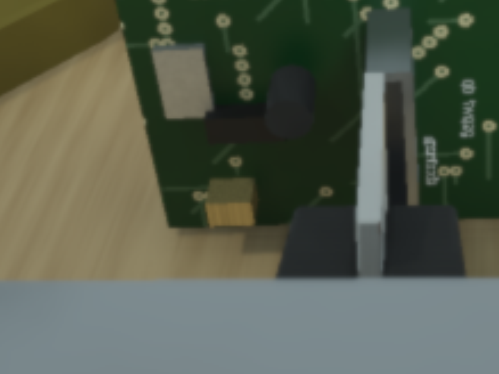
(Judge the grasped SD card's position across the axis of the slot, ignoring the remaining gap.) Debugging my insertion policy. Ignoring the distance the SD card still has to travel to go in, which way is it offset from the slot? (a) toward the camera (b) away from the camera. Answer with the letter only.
a

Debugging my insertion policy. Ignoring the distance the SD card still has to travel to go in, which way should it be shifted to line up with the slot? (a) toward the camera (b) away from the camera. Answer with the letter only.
b

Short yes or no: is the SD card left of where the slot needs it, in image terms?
Yes

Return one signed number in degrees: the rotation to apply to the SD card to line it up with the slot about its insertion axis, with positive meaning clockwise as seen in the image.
-2

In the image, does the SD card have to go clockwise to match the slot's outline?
No.

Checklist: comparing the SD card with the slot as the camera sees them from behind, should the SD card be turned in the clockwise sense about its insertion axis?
No

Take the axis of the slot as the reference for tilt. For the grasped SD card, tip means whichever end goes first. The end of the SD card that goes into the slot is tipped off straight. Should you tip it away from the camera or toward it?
toward

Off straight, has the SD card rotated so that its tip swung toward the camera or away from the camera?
Away from the camera

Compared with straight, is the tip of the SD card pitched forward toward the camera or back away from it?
The tip is pitched back away from the camera.
